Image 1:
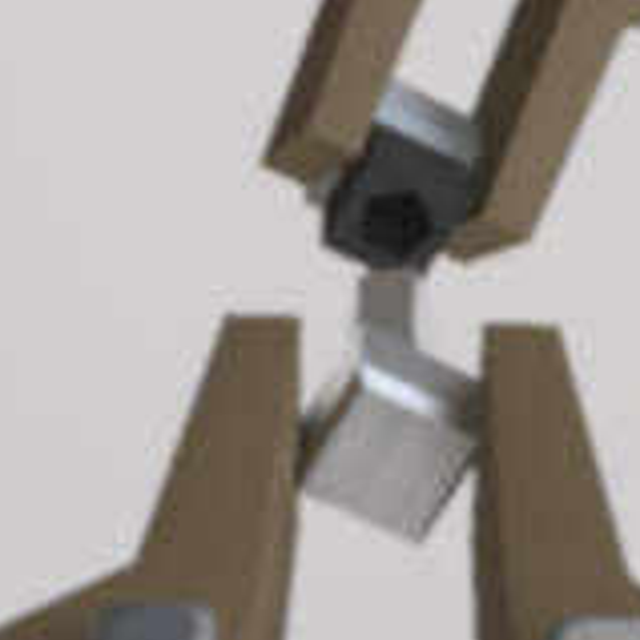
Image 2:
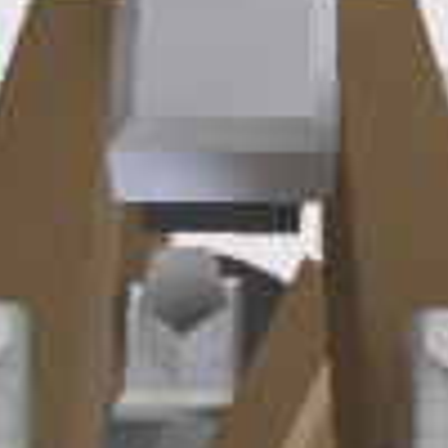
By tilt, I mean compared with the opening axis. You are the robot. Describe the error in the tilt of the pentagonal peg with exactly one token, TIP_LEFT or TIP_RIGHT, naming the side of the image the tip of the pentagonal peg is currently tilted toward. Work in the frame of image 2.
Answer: TIP_RIGHT
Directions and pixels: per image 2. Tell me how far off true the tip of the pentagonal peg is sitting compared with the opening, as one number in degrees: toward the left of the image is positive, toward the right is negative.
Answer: -2°
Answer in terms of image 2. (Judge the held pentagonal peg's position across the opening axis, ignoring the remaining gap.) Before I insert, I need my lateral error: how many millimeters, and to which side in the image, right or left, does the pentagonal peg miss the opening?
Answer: 3 mm, left
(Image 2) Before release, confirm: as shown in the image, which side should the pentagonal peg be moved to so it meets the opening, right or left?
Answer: Right
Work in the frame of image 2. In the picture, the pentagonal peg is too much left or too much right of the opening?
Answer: Too much left
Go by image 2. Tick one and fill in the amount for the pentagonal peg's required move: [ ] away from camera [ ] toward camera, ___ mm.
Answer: Away from camera, 3 mm
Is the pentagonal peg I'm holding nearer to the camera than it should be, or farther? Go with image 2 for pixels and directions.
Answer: It's nearer than it should be.
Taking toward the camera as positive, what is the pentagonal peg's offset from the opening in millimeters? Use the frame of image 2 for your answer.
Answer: 3 mm
